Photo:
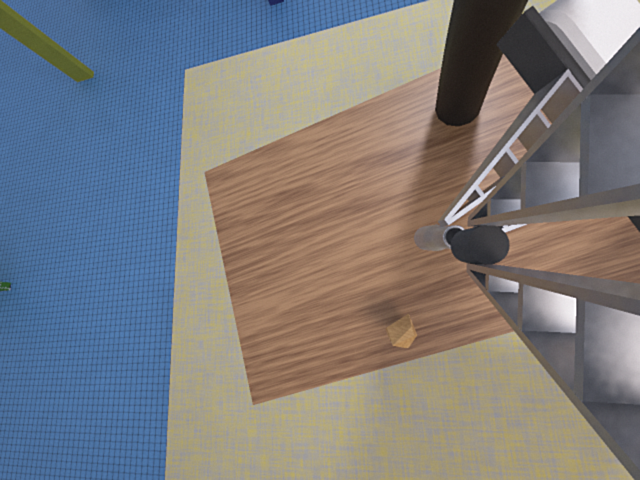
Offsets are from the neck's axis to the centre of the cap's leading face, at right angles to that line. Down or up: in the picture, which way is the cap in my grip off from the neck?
down
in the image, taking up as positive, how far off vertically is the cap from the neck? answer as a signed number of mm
-4 mm
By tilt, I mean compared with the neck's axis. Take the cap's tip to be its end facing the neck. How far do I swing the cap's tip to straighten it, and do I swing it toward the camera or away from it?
2°, toward the camera
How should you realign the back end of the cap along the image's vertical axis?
Tilt it down
